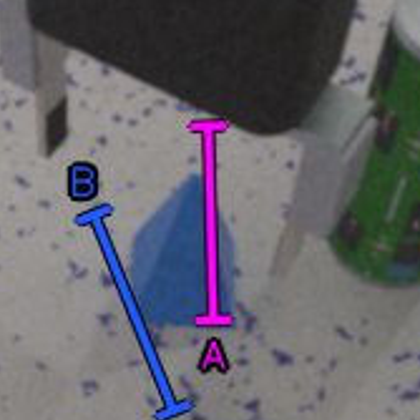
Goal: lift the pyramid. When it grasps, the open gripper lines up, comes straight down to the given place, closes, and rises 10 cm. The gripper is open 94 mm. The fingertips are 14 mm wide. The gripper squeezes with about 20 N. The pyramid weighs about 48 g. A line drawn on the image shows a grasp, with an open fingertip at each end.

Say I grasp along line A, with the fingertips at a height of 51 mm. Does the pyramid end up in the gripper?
Yes.
